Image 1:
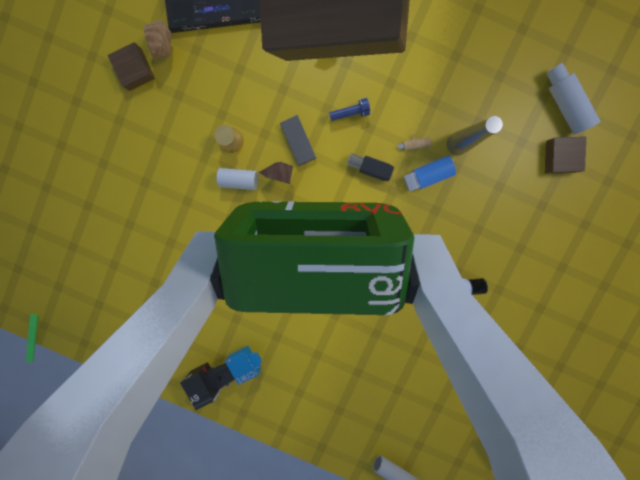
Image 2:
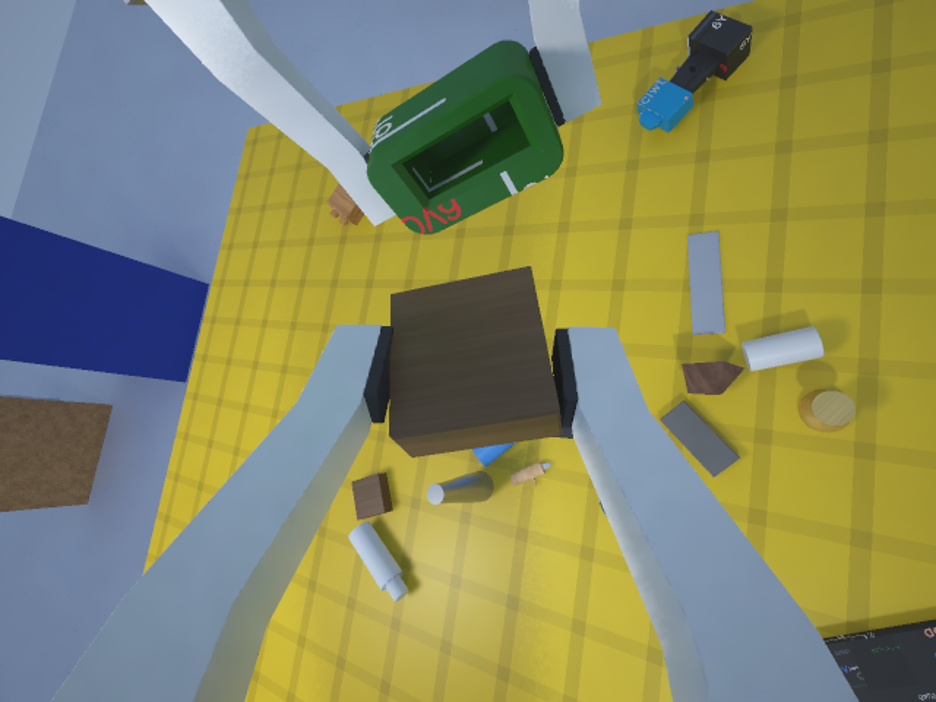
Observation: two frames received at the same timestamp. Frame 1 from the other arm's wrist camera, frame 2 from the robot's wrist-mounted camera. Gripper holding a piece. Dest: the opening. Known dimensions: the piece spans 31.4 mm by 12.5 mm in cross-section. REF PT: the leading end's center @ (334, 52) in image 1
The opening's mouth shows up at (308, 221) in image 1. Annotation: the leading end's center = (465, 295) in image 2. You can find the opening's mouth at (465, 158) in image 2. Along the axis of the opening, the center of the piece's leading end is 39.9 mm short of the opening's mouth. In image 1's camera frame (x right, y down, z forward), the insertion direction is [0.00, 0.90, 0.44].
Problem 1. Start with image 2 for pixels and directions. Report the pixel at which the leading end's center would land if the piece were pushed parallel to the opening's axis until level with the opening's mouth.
(461, 192)
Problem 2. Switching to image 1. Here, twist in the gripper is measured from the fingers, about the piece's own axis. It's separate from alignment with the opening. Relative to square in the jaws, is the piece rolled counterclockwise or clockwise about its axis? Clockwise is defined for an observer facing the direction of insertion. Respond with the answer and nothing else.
counterclockwise
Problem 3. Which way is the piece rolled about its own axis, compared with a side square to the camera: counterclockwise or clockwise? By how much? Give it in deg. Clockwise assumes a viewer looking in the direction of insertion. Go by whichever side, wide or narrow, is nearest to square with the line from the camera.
clockwise, 17°
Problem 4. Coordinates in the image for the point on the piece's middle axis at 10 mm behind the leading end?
(335, 1)
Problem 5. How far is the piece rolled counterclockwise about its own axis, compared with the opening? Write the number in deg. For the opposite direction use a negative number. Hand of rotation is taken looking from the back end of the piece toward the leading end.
-18
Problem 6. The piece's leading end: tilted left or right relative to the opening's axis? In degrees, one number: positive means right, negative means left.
0
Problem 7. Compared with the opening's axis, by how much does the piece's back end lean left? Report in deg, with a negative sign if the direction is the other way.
0
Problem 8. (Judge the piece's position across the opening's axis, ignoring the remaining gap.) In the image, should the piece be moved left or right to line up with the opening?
Left
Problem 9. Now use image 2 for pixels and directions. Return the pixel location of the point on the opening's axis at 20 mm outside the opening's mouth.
(467, 204)
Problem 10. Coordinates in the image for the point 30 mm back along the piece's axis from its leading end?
(476, 416)
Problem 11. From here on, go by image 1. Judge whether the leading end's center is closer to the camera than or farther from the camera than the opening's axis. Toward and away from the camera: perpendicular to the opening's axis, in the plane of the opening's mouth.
farther
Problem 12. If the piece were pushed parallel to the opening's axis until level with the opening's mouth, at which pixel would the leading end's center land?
(331, 211)
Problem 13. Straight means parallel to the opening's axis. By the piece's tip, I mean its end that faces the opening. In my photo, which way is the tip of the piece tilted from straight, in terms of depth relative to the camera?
Toward the camera
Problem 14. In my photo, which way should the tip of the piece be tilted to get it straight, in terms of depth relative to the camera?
Away from the camera
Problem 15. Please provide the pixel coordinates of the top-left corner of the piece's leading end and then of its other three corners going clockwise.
(265, 51), (397, 40), (402, 52), (286, 61)
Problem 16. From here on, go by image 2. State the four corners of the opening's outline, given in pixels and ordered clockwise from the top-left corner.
(401, 167), (509, 104), (531, 149), (428, 204)
